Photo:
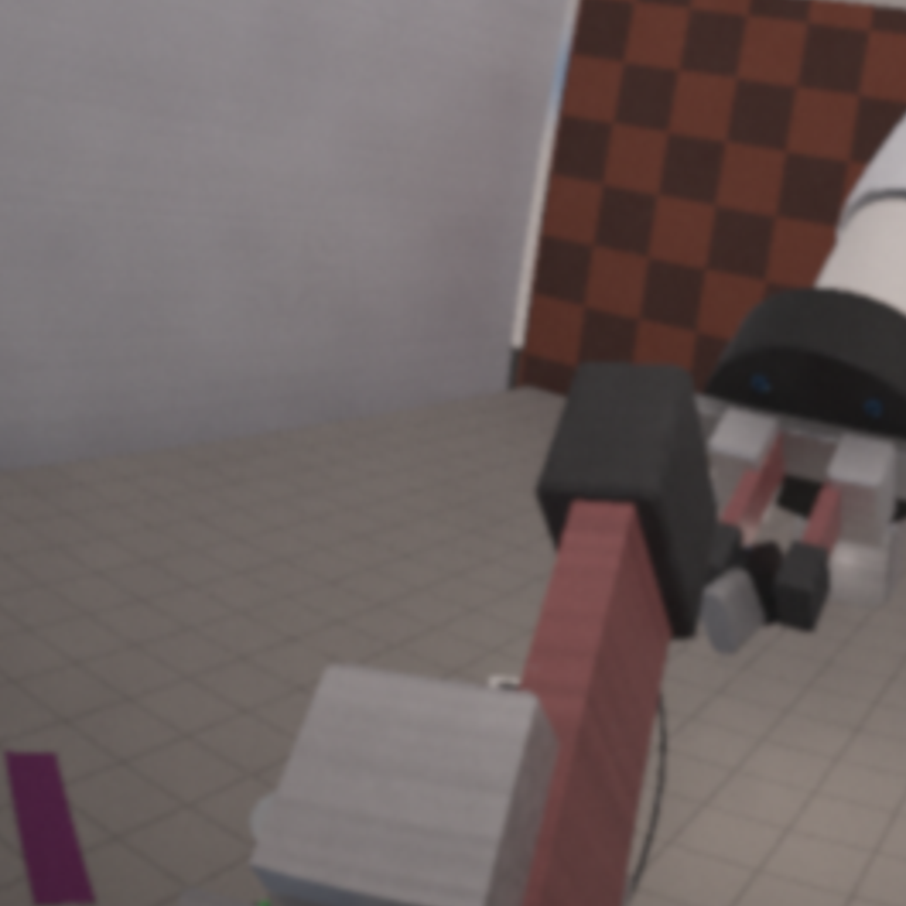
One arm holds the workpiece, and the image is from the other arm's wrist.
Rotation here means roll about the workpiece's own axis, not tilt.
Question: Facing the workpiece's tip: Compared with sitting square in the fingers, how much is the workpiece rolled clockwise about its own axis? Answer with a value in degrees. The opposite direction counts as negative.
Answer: -28
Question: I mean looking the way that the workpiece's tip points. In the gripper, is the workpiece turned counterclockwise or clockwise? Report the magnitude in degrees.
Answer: Clockwise, 28°
